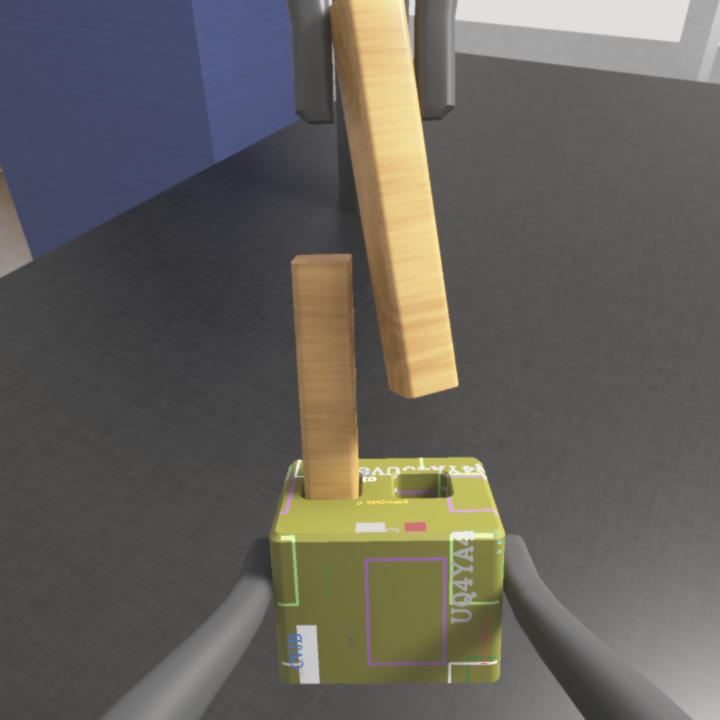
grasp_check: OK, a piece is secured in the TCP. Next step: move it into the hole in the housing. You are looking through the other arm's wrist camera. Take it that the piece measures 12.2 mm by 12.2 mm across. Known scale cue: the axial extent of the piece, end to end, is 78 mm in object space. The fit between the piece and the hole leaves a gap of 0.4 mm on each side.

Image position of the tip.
(423,386)
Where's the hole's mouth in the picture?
(421,483)
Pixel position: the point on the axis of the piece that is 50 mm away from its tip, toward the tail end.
(386,149)
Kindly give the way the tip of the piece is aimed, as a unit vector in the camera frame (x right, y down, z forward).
[0.17, 0.96, 0.22]
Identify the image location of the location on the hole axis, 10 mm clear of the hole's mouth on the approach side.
(421,444)
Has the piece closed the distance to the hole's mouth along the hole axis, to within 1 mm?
no
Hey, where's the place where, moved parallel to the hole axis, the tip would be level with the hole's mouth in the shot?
(423,493)
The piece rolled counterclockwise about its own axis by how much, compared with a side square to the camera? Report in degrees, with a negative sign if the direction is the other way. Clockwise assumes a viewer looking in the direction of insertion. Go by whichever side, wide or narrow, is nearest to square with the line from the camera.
22
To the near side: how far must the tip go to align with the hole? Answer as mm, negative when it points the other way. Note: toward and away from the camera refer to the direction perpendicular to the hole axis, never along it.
-4.9
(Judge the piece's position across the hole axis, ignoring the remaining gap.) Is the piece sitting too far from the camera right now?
No
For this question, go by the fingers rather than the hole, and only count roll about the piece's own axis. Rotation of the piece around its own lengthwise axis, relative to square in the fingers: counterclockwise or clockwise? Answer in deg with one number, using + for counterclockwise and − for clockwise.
21
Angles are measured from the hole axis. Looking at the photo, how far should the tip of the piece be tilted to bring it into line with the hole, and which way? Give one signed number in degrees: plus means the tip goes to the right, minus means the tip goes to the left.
-8°
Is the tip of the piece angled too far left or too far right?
Too far right
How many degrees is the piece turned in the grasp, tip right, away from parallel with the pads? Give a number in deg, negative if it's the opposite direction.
8
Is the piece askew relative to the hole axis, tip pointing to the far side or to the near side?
near side
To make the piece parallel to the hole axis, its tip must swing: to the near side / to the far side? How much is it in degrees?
far side, 4°
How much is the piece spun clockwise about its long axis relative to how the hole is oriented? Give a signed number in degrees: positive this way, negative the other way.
-21
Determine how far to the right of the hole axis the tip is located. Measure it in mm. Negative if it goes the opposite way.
0.4
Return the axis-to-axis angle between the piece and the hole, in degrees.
9°
